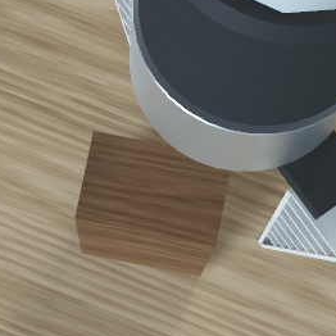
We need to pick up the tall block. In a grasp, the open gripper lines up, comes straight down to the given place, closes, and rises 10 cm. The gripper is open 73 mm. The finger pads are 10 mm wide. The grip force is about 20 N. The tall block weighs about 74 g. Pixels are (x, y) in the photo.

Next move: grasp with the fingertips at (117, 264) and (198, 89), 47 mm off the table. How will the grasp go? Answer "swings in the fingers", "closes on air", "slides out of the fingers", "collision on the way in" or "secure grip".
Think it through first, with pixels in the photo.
Way in: clear.
The fingers overlap it by 36 mm from their tips.
Width at the pads: 31 mm
Once gripped, the pads press on it head-on.
Weight: about 74 g
Center of mass: (150, 209), 2 mm horizontally from the middle of where it's gripped
The pads can hold that.
Answer: secure grip
